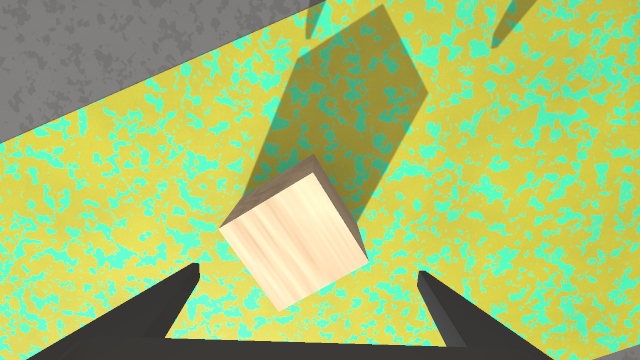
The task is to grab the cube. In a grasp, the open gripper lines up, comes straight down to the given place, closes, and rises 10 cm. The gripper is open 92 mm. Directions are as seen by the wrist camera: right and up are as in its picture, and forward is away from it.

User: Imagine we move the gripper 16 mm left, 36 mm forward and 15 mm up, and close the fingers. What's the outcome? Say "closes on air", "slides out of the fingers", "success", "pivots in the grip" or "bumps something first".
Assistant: success

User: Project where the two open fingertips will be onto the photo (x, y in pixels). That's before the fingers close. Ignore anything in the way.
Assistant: [192, 223] and [367, 230]

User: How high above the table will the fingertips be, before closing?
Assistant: 28 mm
